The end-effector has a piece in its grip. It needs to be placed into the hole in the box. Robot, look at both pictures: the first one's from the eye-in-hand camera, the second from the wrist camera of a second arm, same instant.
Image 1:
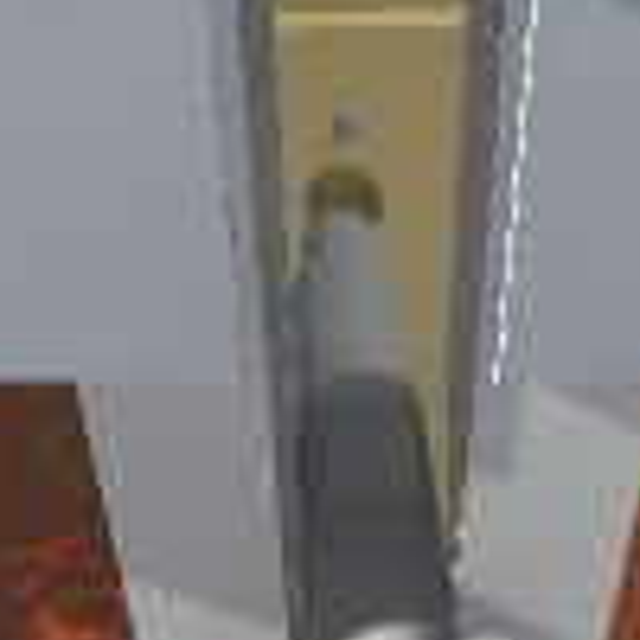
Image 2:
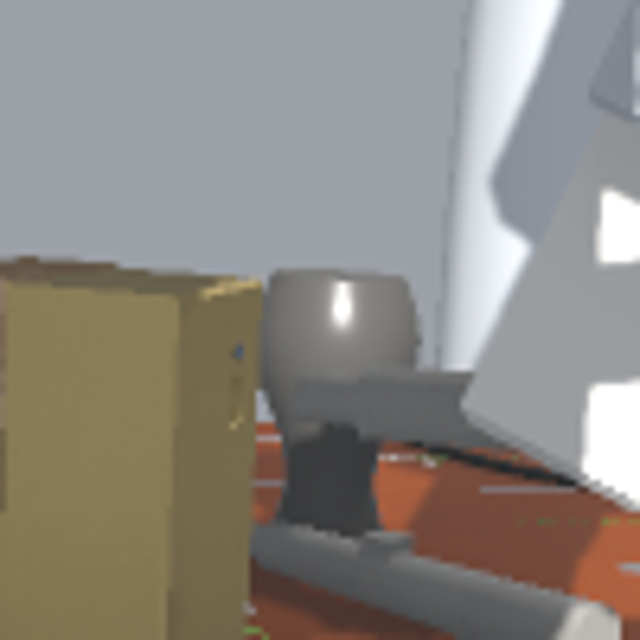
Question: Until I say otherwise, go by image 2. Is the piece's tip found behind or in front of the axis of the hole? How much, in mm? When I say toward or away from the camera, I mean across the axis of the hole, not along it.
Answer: In front, 0.6 mm
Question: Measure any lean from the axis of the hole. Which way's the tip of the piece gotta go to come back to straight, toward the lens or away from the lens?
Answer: Away
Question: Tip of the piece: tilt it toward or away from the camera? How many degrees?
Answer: Away, 2°
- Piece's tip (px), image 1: [339, 244]
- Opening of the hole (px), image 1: [343, 206]
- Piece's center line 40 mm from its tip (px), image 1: [373, 571]
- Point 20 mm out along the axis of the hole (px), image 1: [347, 350]
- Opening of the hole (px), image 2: [235, 401]
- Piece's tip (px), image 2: [298, 397]
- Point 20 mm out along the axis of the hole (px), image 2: [396, 416]
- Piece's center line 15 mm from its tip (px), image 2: [421, 405]
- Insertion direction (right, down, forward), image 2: [-0.98, -0.08, 0.16]
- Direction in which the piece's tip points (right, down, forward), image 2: [-0.99, -0.07, 0.12]
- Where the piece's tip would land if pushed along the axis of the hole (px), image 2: [234, 391]
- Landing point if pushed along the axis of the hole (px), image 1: [337, 189]
